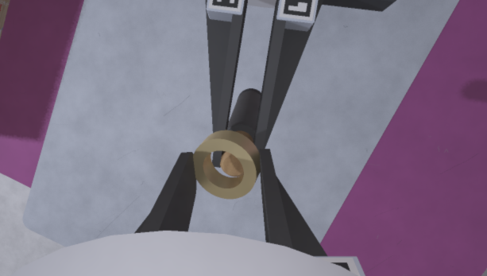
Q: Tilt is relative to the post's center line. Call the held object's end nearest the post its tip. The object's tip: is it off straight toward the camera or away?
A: Toward, by 4°.
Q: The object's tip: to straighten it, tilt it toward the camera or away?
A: Away, by 4°.
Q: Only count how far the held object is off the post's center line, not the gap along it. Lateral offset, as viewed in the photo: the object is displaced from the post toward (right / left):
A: Left
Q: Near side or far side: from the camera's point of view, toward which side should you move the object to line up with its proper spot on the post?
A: Far side
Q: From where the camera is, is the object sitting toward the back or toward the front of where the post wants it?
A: front
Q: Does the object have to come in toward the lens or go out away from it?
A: out
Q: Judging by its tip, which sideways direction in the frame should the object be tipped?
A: Left
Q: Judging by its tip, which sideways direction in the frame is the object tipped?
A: Right
